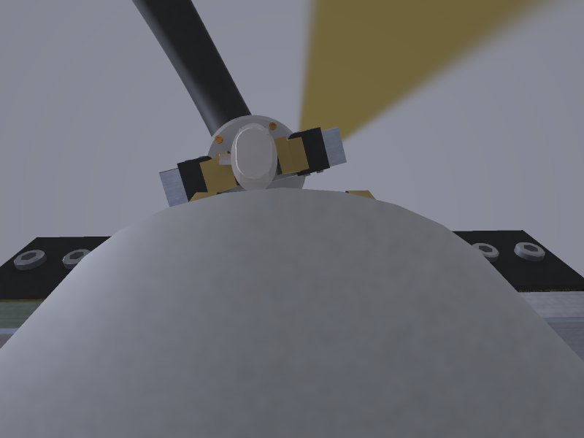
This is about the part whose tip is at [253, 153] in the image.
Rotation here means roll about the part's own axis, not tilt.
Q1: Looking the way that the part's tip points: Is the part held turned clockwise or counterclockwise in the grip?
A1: counterclockwise
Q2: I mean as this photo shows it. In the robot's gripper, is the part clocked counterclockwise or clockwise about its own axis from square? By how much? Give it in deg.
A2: clockwise, 14°
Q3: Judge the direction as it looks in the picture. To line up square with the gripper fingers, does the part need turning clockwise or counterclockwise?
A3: counterclockwise
